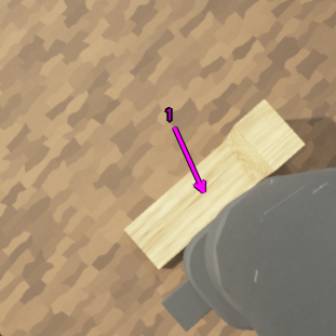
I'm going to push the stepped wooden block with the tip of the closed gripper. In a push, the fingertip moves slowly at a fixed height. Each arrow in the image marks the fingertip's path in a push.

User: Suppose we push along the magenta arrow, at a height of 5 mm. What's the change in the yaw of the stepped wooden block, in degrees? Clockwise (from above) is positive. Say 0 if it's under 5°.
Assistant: -27
